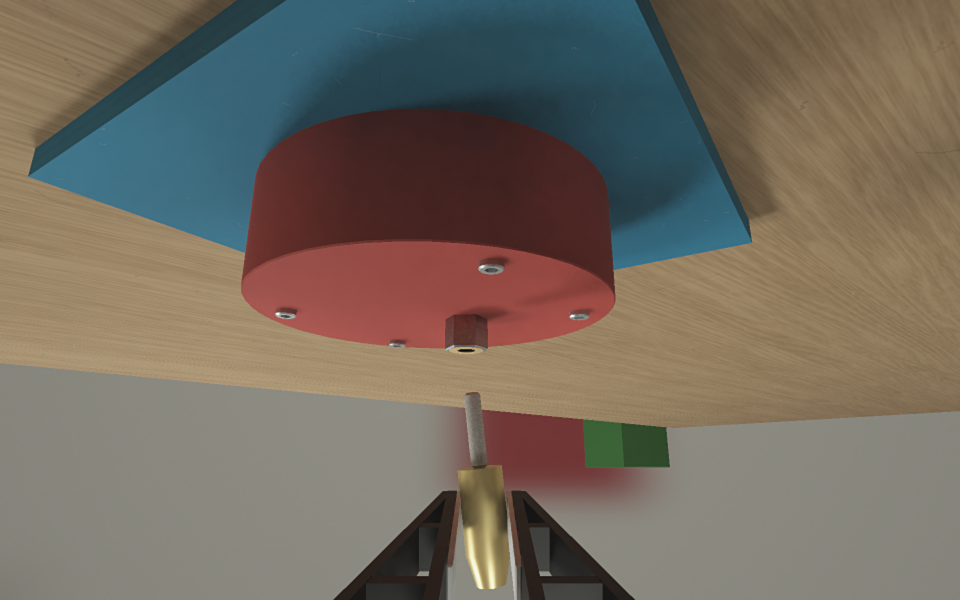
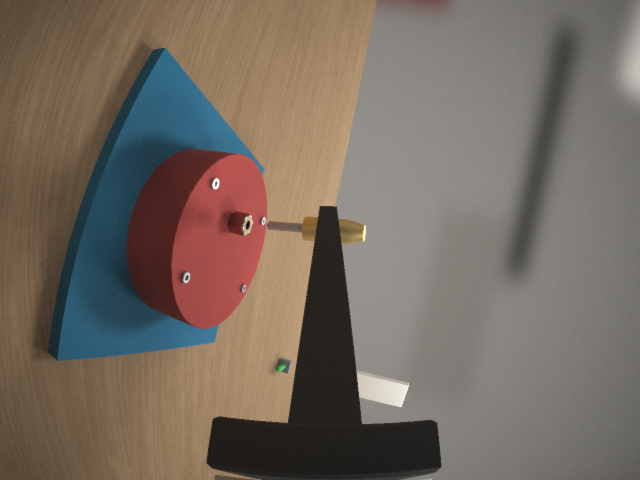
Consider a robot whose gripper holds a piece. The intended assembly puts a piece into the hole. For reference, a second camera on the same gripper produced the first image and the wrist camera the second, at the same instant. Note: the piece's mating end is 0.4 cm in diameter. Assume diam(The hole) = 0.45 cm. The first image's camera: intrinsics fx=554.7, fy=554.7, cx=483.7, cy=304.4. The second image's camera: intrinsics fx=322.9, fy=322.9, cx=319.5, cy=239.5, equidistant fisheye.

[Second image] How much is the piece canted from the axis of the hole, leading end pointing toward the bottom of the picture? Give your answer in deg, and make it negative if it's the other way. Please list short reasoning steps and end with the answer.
Leading end at (268, 225)
30 mm back along its center line: (332, 230)
If it were straight, that would be at (331, 239)
The difference has a component of 8.9 px toward the top of the picture
At about 2.31 px/mm, that's 8.9 / 2.31 = 3.9 mm
Its rear end leans asin(3.9 / 30) = 7° that way, so its leading end points toward the bottom of the picture
=> 7

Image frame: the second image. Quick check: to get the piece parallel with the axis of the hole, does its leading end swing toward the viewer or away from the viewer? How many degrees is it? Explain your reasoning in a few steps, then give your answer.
If it were straight, the piece would be seen about 68° from end-on
It's seen about 66° from end-on
Its rear end leans 68 - 66 = 2° toward the viewer, so its leading end points away from the viewer
=> 2 deg toward
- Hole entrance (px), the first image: (466, 350)
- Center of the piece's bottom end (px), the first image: (471, 392)
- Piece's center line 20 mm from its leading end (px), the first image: (480, 476)
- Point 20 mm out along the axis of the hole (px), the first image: (465, 432)
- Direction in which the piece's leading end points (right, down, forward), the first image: [-0.11, -0.97, 0.21]
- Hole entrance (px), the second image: (247, 225)
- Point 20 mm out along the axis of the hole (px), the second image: (286, 234)
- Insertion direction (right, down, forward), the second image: [-0.95, -0.22, 0.22]
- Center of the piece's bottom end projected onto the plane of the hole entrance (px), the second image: (248, 220)
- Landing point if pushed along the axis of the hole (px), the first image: (472, 351)
